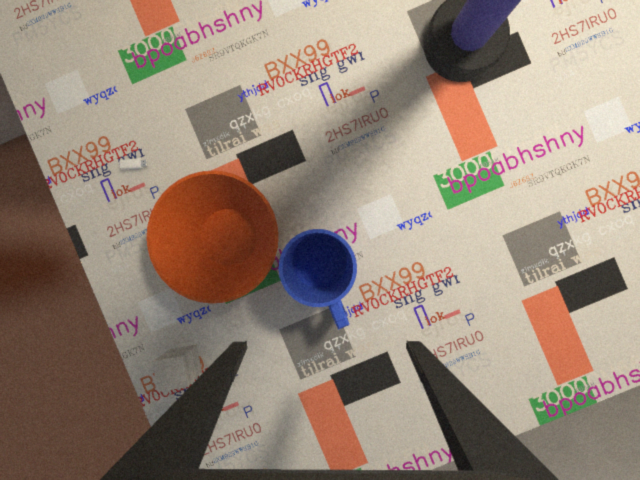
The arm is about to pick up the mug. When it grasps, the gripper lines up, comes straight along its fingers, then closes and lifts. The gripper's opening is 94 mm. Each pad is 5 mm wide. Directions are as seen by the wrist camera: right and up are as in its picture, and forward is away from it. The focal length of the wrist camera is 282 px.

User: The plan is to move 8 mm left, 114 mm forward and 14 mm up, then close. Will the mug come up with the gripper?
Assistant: Yes
